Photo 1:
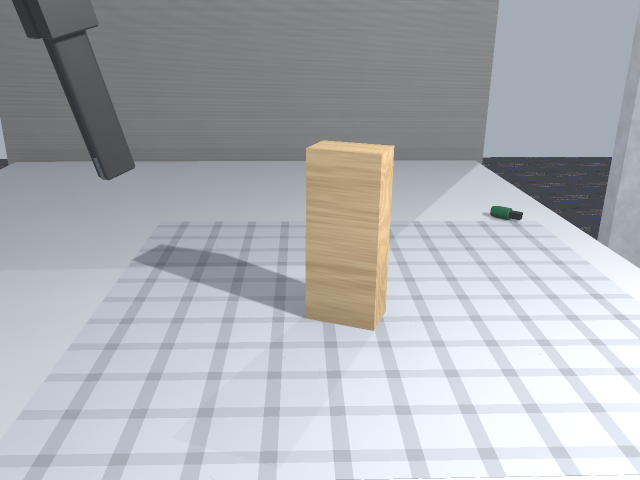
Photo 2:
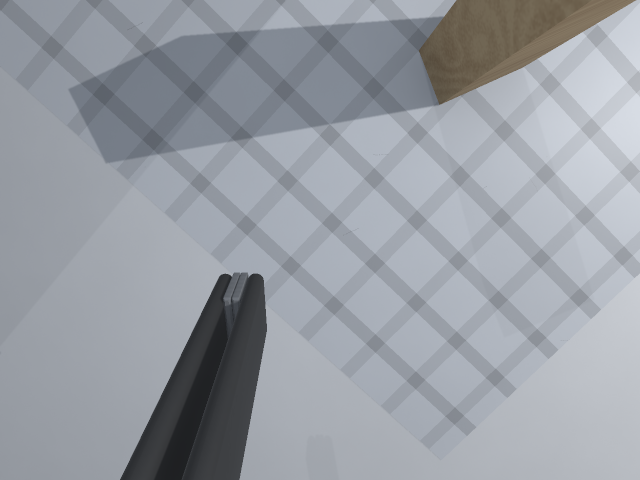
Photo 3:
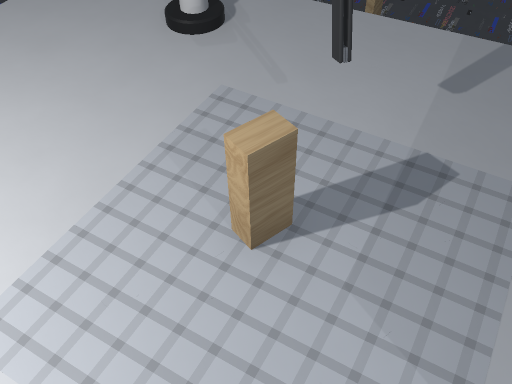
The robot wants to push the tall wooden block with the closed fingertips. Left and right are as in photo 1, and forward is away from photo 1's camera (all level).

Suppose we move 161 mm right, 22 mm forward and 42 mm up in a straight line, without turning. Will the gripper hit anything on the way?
No.
